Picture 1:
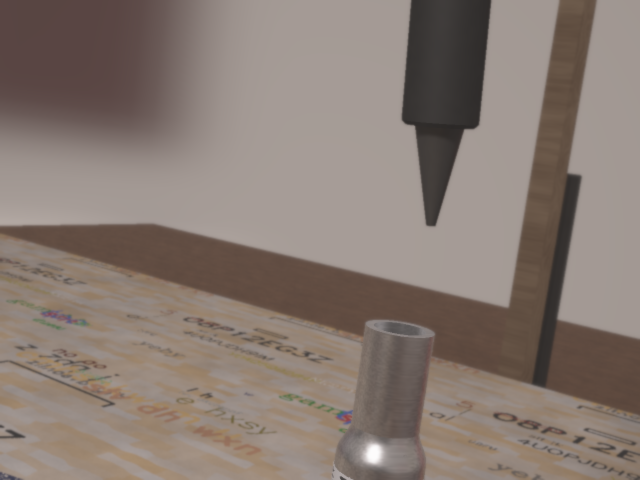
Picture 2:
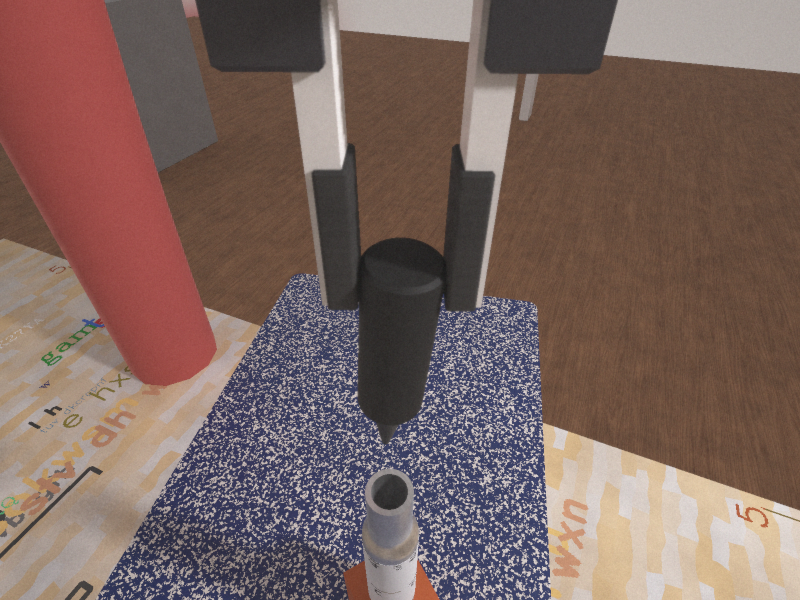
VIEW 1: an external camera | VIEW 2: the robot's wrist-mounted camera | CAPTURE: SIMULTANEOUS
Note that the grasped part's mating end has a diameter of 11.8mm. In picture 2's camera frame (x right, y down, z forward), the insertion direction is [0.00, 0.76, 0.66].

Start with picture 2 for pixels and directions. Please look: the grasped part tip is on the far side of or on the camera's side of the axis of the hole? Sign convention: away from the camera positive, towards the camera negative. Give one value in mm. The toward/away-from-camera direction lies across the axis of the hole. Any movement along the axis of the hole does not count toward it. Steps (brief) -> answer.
Picture 2: lower end at (385, 441), hole at (389, 491)
Picture 1: lower end at (430, 225), hole at (400, 328)
Let g be the gap along the axis, d the offset away from picture 2's camera, and s the offset to the right in picture 2
s ≈ -0.9 mm
In picture 2 it looks 14.8 mm out along the axis: 0.45 g + 0.89 d = 14.8
In picture 1 it looks 25.5 mm out along the axis: 0.98 g - 0.21 s = 25.5
Solving: g = 25.8 mm, d = 3.6 mm
Final answer: 3.6
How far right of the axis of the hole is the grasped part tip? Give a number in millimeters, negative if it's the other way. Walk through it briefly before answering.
Lower end at (385, 441), hole at (389, 491)
Gap along the axis ≈ 25.9 mm
Pushed straight in, it lands at (386, 481)
Its miss has a component of 2.4 px left
Scale that way ≈ 2.84 px/mm
Offset = 2.4 / 2.84 = 0.8 mm
Final answer: -0.8
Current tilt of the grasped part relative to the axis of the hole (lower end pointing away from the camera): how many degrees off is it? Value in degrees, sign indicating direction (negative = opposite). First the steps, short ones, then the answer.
Lower end at (385, 441)
50 mm back along its center line: (396, 336)
If it were straight, that would be at (382, 327)
The difference has a component of 8.7 px towards the camera
At about 2.88 px/mm, that's 8.7 / 2.88 = 3.0 mm
Its upper end leans asin(3.0 / 50) = 3° that way, so its lower end points away from the camera
Final answer: 3
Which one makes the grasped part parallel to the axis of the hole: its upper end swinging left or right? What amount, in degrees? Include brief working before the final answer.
Lower end at (385, 441)
50 mm back along its center line: (396, 336)
If it were straight, that would be at (382, 327)
The difference has a component of 13.9 px right
At about 4.09 px/mm, that's 13.9 / 4.09 = 3.4 mm
Its upper end leans asin(3.4 / 50) = 4° that way, so its lower end points left
Final answer: 4° left
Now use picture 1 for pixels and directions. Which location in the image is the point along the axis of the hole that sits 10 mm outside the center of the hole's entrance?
(406, 288)
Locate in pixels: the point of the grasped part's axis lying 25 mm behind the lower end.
(440, 121)
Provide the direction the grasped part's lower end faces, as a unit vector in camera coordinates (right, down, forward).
[-0.06, 0.98, 0.18]
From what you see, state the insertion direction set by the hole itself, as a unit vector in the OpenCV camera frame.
[-0.13, 0.98, 0.12]
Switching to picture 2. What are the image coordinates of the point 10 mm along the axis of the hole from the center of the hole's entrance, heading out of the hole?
(389, 476)
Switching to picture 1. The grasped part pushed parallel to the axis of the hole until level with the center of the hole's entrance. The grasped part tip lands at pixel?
(414, 330)
